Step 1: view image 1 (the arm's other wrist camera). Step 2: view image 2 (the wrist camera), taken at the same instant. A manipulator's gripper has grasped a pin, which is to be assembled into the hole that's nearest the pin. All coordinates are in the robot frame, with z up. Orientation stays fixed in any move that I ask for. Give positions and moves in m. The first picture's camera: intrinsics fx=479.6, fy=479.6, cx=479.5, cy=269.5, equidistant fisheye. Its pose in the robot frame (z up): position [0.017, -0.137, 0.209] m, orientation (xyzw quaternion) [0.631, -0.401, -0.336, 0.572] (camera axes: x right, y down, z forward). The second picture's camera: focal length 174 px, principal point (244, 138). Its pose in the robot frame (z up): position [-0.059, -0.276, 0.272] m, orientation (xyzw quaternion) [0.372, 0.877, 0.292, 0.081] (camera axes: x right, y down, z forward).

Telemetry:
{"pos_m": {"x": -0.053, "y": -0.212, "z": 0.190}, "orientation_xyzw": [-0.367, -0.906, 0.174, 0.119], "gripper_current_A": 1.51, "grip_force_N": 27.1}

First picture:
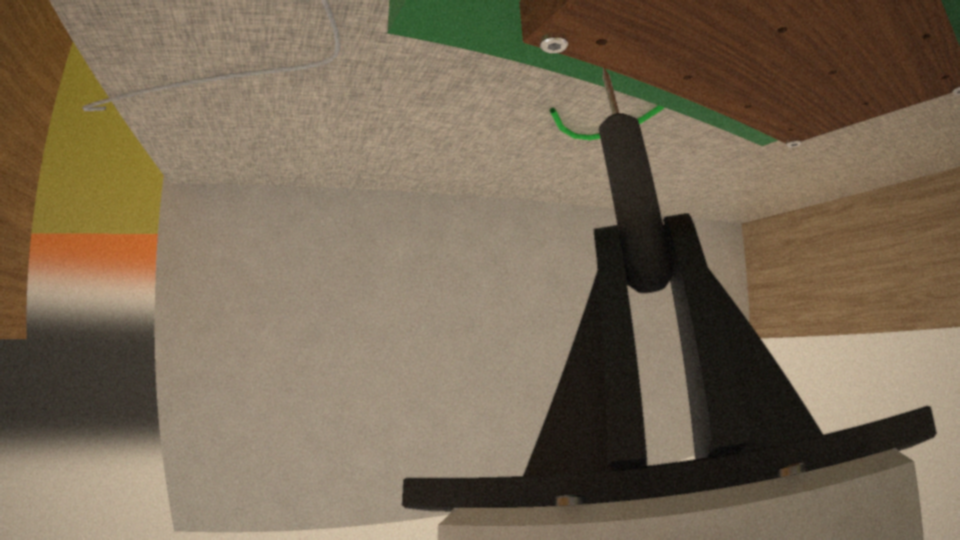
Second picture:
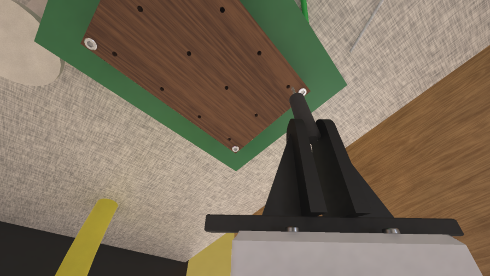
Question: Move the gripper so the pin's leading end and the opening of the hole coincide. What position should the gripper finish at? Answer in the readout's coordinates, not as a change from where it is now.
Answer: {"x": -0.051, "y": -0.211, "z": 0.184}
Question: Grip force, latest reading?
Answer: 27.1 N
